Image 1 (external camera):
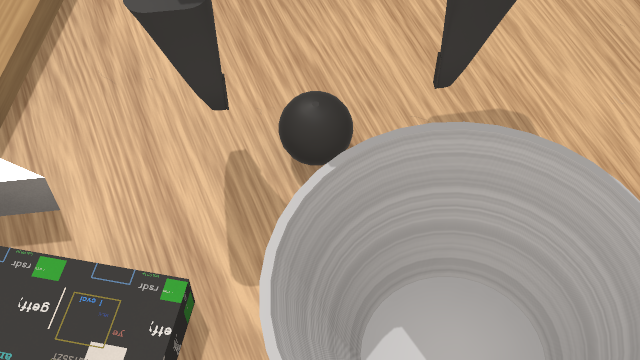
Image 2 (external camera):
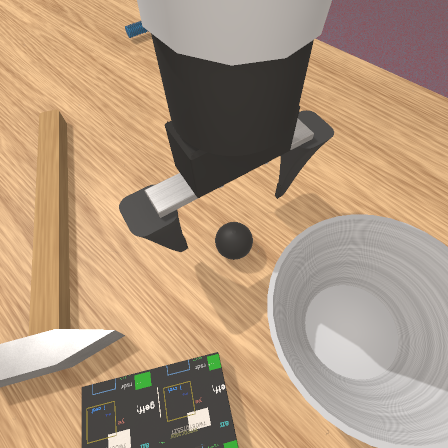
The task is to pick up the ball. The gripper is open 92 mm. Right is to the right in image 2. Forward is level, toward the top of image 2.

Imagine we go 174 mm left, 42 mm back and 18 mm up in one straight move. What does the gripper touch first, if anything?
Nothing
